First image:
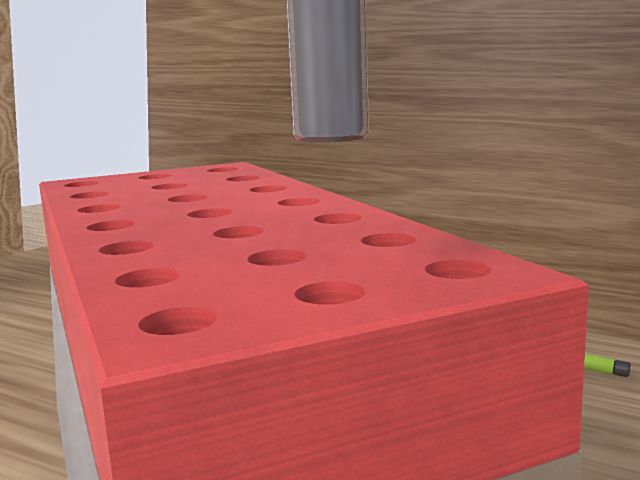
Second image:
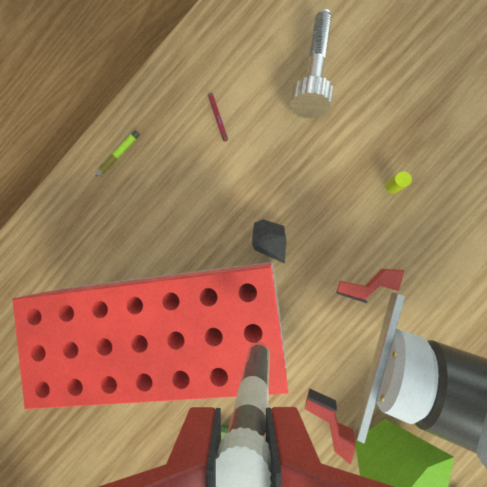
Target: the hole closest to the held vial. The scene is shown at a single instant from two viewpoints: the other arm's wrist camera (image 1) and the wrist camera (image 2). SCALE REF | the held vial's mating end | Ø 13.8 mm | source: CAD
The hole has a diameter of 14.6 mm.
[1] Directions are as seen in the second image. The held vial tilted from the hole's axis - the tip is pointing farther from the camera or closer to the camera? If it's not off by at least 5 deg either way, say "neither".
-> neither
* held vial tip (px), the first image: (331, 138)
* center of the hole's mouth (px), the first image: (329, 292)
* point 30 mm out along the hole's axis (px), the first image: (323, 145)
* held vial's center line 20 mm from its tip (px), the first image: (327, 24)
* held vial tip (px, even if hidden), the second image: (258, 352)
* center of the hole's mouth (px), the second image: (253, 333)
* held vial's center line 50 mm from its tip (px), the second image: (251, 404)
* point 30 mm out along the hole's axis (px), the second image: (249, 350)
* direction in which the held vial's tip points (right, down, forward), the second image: [0.13, 0.01, 0.99]
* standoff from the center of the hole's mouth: 31.9 mm
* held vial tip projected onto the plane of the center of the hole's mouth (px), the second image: (261, 334)
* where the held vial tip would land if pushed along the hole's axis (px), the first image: (337, 302)
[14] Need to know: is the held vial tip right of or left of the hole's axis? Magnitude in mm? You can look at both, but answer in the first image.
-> right, 1.5 mm
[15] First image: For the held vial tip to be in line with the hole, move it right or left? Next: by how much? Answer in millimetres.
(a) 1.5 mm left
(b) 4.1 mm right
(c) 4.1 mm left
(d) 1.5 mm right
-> a
